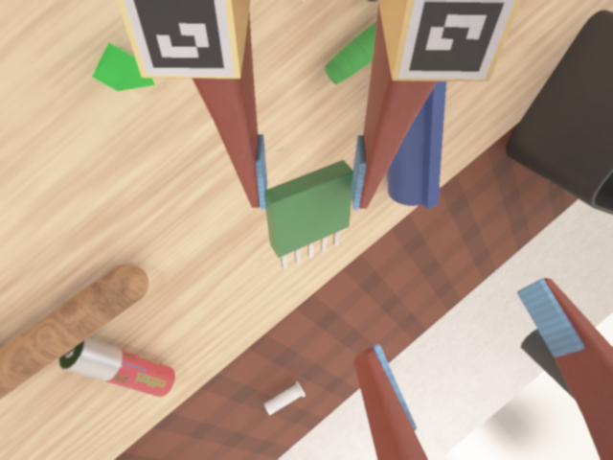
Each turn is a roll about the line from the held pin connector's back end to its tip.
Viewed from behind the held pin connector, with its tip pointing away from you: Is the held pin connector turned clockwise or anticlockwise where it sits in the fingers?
Anticlockwise
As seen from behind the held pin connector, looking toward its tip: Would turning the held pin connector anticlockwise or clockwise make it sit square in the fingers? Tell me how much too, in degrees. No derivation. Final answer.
Clockwise, 28.3°
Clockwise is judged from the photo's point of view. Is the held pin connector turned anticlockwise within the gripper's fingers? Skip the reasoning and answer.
Yes
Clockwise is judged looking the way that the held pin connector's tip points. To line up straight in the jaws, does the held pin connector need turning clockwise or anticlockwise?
Clockwise
